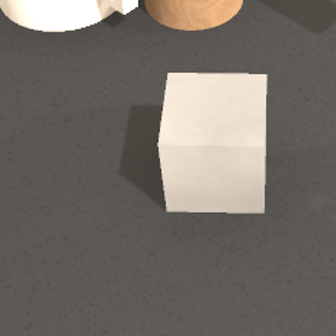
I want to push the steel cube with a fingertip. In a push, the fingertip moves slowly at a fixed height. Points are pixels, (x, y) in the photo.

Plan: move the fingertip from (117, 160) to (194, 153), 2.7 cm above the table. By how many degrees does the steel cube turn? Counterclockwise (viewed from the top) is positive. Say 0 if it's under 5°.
19
